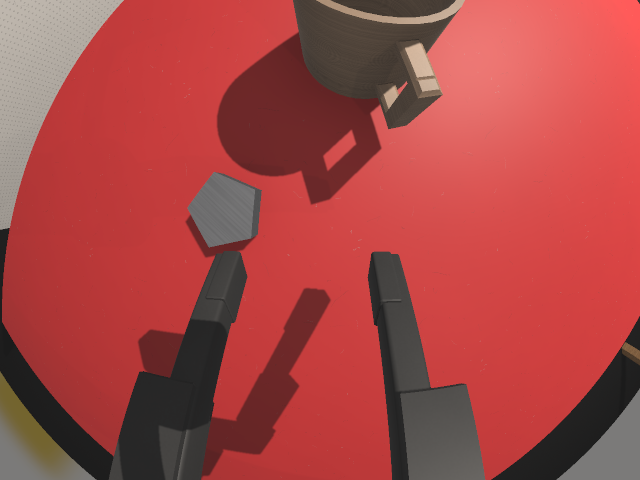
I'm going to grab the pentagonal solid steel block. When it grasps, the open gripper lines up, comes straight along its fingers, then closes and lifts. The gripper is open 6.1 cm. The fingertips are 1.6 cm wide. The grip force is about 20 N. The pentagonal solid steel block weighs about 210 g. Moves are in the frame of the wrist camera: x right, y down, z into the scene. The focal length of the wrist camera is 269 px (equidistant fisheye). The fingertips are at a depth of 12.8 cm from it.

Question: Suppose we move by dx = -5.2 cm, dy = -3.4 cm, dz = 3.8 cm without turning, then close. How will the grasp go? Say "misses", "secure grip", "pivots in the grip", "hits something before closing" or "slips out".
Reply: secure grip

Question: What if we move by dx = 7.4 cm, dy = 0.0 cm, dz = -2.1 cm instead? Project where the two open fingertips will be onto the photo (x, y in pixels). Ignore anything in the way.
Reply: (407, 269) and (518, 264)

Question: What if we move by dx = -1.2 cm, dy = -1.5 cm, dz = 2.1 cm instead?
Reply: (234, 234) and (340, 234)

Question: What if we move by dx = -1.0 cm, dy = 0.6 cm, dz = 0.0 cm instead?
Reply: (225, 275) and (347, 277)

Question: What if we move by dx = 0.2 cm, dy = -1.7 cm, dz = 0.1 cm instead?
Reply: (248, 231) and (372, 231)
